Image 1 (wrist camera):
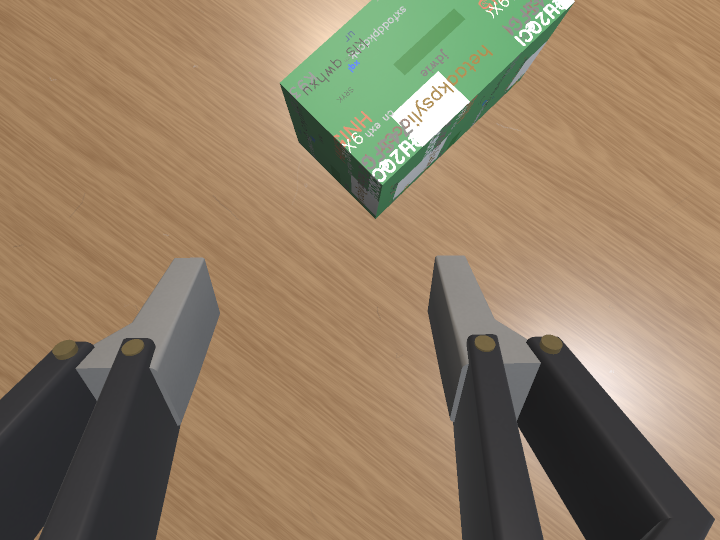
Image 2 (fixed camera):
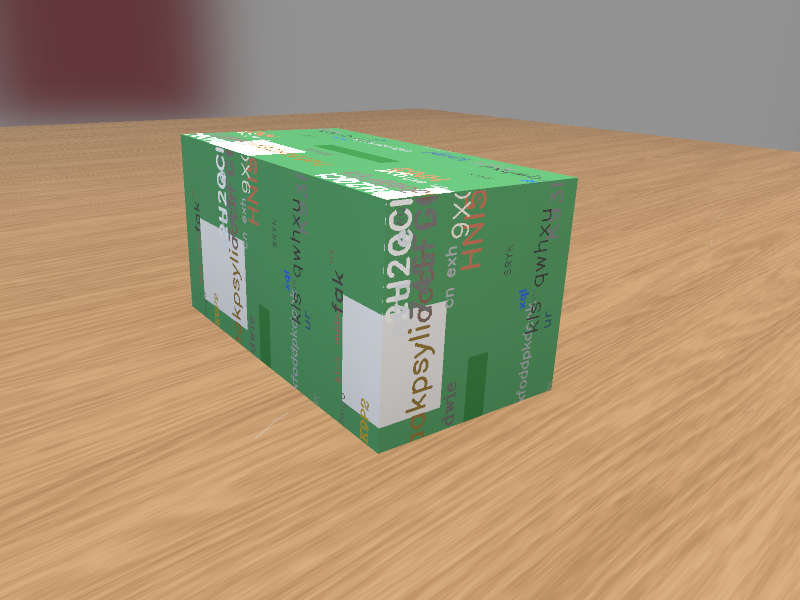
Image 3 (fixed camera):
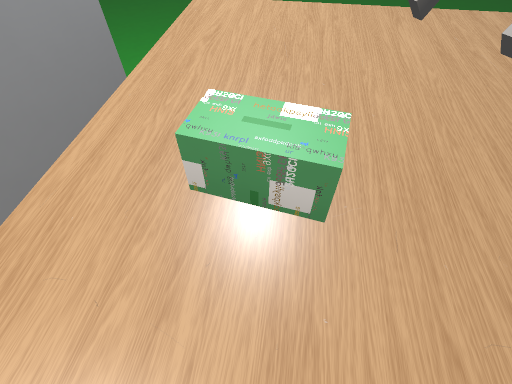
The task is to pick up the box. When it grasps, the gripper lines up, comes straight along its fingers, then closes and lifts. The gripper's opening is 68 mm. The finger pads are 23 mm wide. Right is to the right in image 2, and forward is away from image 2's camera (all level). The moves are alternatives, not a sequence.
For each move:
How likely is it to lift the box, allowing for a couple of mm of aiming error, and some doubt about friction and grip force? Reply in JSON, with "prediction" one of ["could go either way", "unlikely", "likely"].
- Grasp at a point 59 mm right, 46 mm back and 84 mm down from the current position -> {"prediction": "unlikely"}
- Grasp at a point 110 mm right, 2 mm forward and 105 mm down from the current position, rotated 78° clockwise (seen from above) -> {"prediction": "unlikely"}
